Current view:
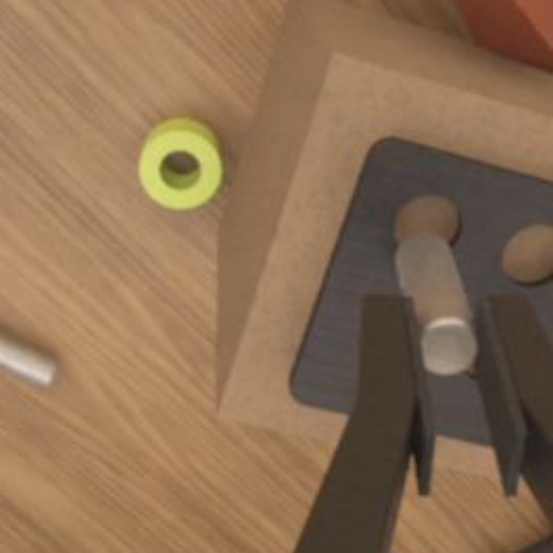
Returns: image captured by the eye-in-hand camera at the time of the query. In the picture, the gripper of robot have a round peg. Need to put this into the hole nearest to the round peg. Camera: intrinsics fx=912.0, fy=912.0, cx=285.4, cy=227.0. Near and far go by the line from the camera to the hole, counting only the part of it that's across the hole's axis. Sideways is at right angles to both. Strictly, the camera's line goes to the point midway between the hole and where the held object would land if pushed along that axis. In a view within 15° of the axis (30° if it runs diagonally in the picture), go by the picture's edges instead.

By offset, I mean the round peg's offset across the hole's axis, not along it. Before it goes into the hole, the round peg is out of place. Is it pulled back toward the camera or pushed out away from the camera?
Pushed out
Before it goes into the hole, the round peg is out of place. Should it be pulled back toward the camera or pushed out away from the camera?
Pulled back
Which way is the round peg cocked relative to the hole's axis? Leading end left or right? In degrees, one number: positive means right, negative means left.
6.0
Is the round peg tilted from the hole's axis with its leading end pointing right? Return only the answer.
yes
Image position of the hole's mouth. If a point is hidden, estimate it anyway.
[427, 227]
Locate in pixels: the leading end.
[422, 256]
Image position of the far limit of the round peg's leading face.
[433, 274]
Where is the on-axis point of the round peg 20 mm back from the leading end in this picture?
[436, 307]
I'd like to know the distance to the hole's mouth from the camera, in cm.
18.1 cm
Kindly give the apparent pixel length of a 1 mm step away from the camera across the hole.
4.7
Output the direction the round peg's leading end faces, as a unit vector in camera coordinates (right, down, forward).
[0.02, -0.42, 0.91]
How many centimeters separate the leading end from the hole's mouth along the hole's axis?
0.33 cm
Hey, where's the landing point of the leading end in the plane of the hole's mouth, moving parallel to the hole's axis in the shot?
[419, 249]
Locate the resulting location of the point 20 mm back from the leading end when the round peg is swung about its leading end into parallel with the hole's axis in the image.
[447, 301]
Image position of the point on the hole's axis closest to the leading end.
[431, 234]
